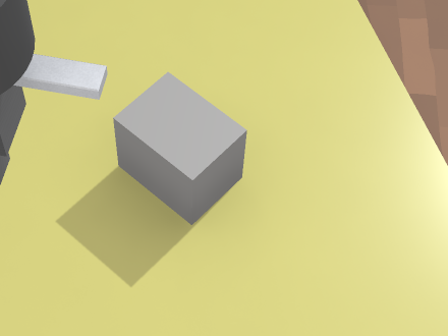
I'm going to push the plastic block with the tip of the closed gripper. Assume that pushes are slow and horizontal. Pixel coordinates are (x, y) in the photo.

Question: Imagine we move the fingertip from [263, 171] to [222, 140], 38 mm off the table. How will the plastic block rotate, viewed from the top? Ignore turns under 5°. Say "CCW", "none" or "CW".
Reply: CCW
